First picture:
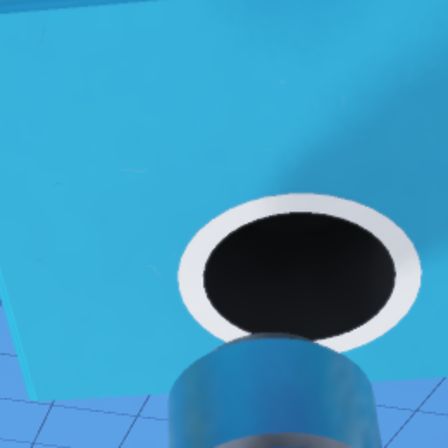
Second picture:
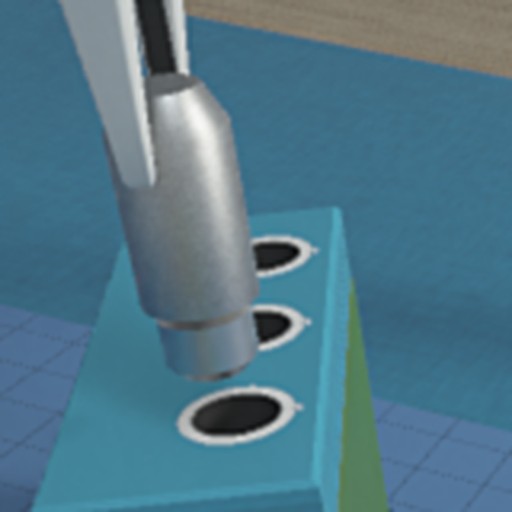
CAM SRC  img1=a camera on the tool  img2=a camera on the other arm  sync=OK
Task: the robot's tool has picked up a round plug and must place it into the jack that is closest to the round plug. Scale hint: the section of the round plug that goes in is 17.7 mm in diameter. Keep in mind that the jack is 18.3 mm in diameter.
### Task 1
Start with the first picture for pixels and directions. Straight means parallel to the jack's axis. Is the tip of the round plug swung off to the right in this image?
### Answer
No.

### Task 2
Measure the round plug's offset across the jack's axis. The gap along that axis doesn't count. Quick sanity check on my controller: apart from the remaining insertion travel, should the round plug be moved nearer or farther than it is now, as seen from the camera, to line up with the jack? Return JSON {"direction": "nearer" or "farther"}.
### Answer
{"direction": "farther"}

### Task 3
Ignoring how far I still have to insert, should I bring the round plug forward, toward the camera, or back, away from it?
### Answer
I should bring it back.

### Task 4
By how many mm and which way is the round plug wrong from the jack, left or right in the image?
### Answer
3.4 mm left

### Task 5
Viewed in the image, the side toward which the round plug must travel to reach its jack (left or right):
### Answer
Right
